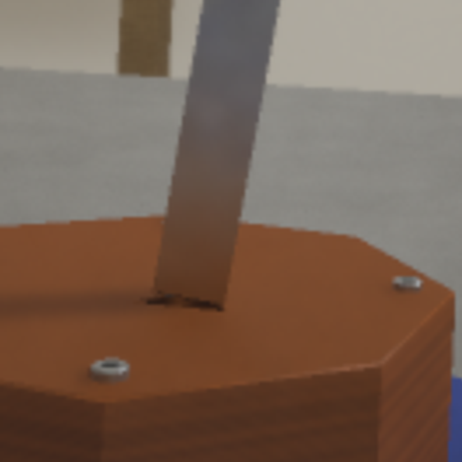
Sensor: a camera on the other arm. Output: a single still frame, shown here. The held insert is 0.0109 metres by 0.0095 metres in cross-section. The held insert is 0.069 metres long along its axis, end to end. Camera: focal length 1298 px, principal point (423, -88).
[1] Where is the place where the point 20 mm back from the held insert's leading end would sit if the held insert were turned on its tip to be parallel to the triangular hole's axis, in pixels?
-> (198, 159)
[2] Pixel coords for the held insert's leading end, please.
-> (191, 291)
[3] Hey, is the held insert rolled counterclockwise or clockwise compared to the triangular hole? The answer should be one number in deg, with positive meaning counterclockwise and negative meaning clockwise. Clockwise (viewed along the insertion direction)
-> 9.7
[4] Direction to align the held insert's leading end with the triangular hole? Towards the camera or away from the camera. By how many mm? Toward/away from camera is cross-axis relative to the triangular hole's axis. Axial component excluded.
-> 0.5 mm away
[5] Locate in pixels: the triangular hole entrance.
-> (188, 298)
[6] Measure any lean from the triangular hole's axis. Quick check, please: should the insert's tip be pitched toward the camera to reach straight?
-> Yes
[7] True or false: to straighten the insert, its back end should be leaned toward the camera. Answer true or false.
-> false
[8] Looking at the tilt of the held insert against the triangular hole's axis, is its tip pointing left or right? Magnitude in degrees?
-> 6.8° left
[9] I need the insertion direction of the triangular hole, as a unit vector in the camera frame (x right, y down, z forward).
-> [-0.05, 1.00, -0.01]
